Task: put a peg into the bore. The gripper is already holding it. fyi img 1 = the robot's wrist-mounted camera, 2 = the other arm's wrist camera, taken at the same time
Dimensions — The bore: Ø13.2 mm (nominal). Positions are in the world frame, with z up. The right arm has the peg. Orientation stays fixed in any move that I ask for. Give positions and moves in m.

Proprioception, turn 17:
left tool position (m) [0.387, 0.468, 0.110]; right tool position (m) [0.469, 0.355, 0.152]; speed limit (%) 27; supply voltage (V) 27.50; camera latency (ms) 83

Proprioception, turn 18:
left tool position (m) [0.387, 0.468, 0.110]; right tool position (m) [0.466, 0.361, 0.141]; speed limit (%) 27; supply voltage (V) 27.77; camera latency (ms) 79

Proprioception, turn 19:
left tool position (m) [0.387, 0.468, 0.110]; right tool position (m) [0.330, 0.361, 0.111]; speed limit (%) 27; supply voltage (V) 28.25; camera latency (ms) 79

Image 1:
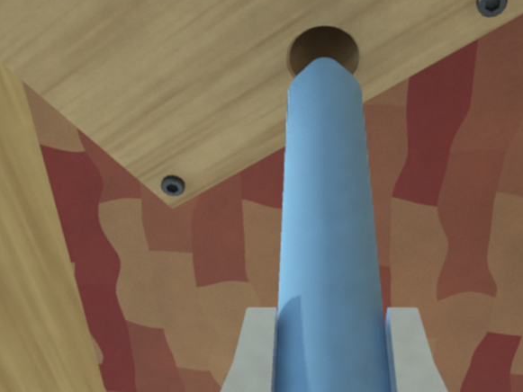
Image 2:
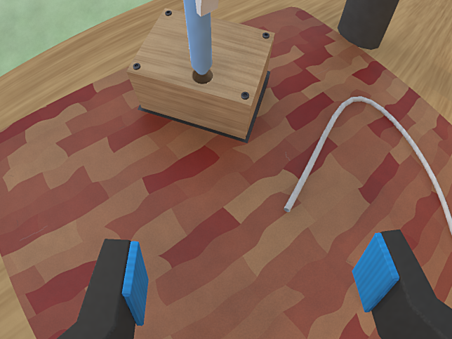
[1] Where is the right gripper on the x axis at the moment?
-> 0.330 m
